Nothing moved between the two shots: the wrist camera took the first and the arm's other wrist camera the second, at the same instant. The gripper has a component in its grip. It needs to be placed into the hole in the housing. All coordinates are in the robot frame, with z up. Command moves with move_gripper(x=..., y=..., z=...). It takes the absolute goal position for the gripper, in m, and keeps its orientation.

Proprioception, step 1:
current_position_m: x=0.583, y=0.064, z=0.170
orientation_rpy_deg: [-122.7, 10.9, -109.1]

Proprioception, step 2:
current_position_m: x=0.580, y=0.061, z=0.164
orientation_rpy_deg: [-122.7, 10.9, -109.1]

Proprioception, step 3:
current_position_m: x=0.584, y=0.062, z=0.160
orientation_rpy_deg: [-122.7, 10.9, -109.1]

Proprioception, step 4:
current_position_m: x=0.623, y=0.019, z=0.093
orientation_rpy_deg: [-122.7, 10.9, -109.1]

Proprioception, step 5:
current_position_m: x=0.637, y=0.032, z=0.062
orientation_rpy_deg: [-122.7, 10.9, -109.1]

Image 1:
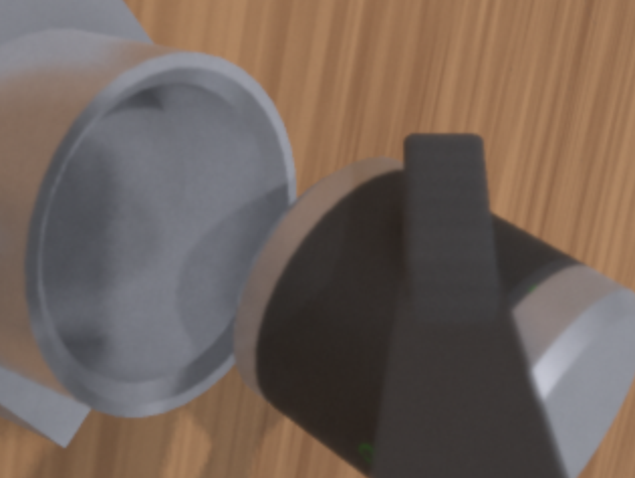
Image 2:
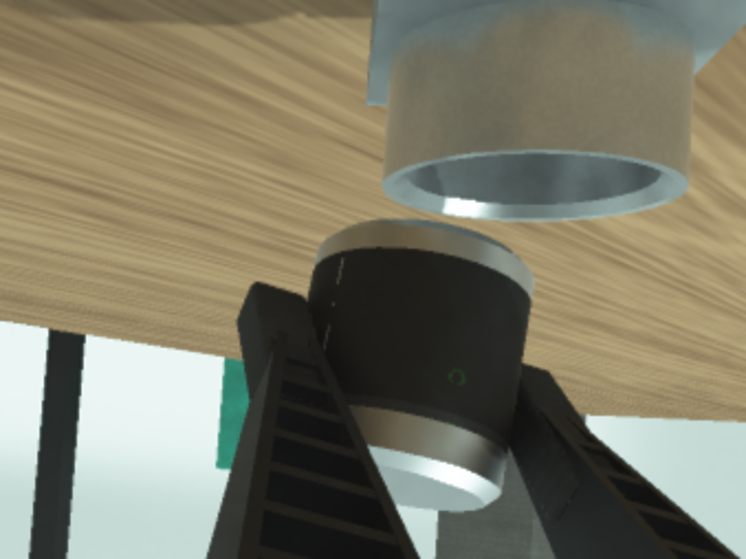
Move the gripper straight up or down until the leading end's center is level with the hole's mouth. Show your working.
Now at x=0.637, y=0.032, z=0.062
Move by x=0.000, y=0.000, z=-0.010
x: 0.637 + 0.000 = 0.637
y: 0.032 + 0.000 = 0.032
z: 0.062 - 0.010 = 0.052
Answer: move_gripper(x=0.637, y=0.032, z=0.052)
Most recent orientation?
[-122.7, 10.9, -109.1]
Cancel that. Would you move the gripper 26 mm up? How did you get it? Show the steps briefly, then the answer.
Now at x=0.637, y=0.032, z=0.062
Move by x=0.000, y=0.000, z=0.026
x: 0.637 + 0.000 = 0.637
y: 0.032 + 0.000 = 0.032
z: 0.062 + 0.026 = 0.088
Answer: move_gripper(x=0.637, y=0.032, z=0.088)
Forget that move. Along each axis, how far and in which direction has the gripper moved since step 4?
x=0.014, y=0.013, z=-0.031
